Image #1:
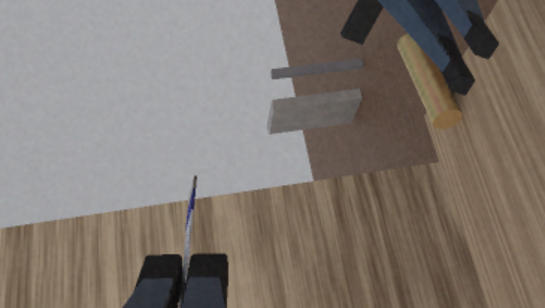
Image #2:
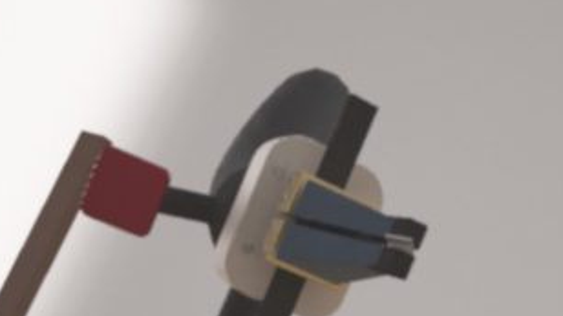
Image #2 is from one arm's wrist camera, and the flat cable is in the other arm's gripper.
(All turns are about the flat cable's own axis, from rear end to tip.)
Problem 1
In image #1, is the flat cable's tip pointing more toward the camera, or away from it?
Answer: Away
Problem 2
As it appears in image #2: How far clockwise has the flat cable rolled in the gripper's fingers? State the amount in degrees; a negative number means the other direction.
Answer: -13
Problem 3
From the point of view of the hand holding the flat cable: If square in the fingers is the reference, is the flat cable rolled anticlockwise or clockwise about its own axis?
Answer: Clockwise
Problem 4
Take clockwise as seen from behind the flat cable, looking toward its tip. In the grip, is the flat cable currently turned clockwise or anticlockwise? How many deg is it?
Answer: 13 degrees clockwise
